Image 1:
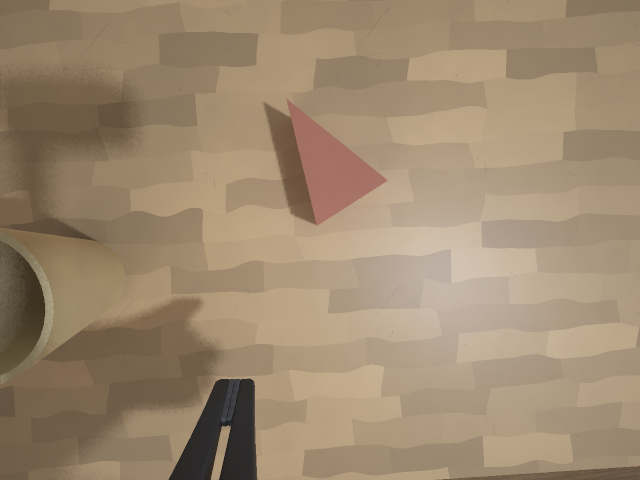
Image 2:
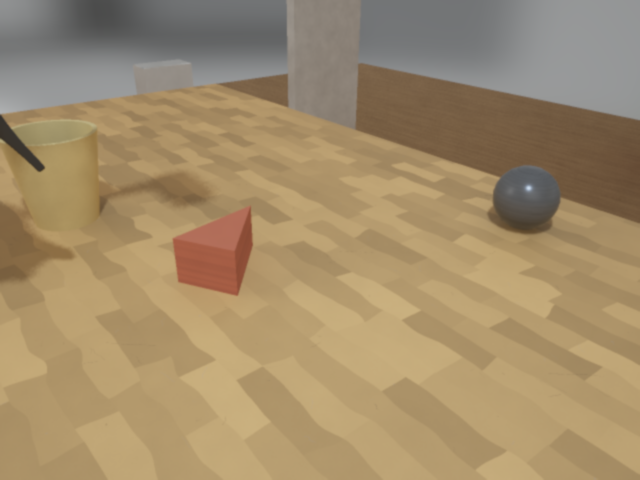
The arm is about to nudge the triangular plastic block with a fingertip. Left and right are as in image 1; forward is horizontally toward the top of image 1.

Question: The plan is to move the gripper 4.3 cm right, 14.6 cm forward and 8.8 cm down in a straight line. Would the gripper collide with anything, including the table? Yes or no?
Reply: Yes
